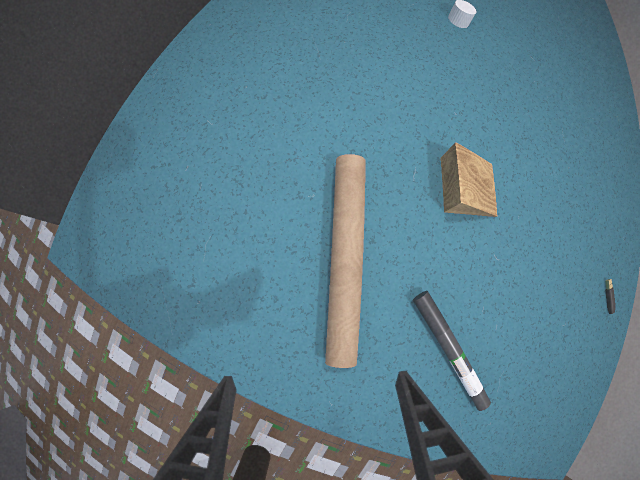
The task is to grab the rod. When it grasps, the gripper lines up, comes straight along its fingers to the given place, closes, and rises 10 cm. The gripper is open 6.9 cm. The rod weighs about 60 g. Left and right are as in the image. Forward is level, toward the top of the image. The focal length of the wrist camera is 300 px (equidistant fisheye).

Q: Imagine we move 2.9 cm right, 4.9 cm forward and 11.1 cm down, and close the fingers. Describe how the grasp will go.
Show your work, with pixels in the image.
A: Open fingertips: (307, 274) and (394, 271)
Their height above the table: 3.1 cm
Way in: clear.
Between the pads: nothing. They close 0.2 cm short of it.
Answer: The fingers miss it, and close on air.

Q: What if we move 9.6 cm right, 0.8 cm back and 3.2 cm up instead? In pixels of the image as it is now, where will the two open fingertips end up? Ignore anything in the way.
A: (487, 417) and (600, 375)

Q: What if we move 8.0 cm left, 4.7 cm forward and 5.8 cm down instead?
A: (143, 272) and (240, 272)

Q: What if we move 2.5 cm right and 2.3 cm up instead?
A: (287, 407) and (473, 388)
